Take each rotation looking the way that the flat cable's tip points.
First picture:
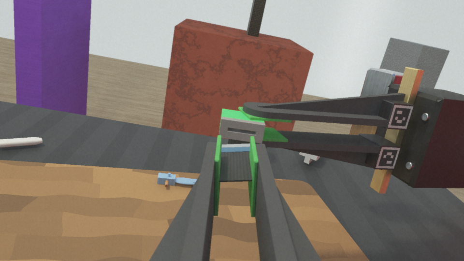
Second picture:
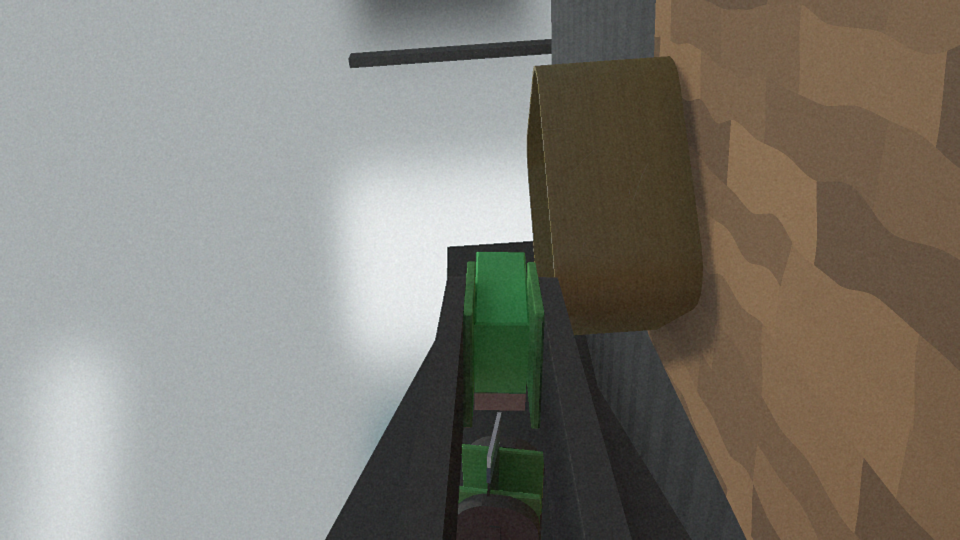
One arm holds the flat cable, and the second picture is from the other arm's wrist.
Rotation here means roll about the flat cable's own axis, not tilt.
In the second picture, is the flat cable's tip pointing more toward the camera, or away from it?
Toward
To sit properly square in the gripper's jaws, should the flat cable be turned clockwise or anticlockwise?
Clockwise
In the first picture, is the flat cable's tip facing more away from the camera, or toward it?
Away
